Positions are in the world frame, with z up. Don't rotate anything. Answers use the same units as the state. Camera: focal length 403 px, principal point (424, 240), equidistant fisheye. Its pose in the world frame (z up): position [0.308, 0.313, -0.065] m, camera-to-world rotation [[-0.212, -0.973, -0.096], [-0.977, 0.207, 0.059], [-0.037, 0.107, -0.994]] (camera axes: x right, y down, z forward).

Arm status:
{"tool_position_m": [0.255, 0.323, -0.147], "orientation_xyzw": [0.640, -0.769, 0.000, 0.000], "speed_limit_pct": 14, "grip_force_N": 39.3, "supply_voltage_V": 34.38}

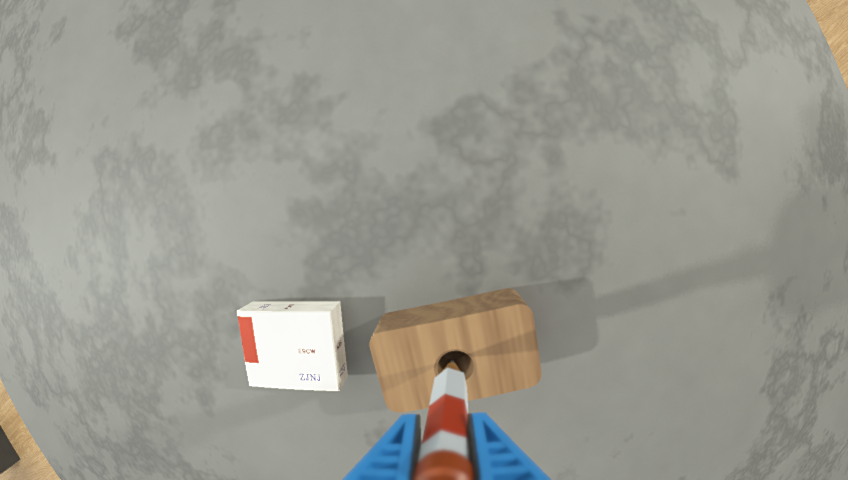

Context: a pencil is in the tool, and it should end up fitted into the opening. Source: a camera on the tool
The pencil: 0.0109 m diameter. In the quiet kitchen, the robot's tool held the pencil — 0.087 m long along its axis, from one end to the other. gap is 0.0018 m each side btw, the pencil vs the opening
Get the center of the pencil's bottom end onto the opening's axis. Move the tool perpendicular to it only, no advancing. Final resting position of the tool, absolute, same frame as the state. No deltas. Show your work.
Now at [0.255, 0.323, -0.147]
Move by [-0.005, 0.000, 0.000]
x: 0.255 - 0.005 = 0.250
y: 0.323 + 0.000 = 0.323
z: -0.147 + 0.000 = -0.147
Final answer: [0.250, 0.323, -0.147]
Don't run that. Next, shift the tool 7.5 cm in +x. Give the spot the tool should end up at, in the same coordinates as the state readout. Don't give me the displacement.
[0.330, 0.323, -0.147]
